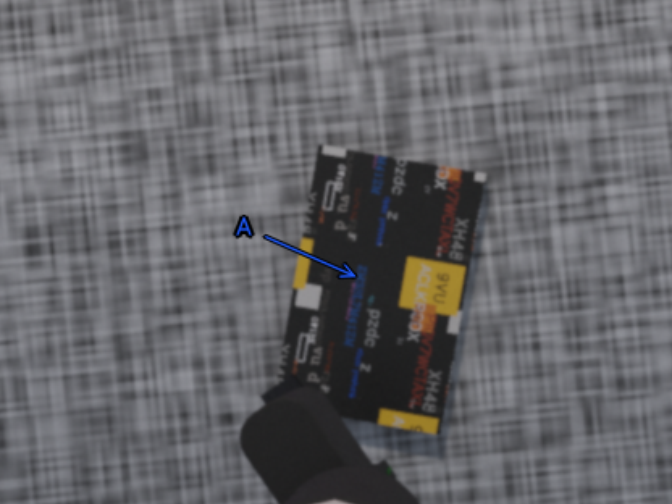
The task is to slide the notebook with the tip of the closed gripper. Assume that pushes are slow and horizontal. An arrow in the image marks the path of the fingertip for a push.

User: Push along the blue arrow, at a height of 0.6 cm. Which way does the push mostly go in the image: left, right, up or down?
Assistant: right

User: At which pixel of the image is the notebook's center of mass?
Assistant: (379, 289)

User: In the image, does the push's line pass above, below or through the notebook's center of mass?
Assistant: Through it

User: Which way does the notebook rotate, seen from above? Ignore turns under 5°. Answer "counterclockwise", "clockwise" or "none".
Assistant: none
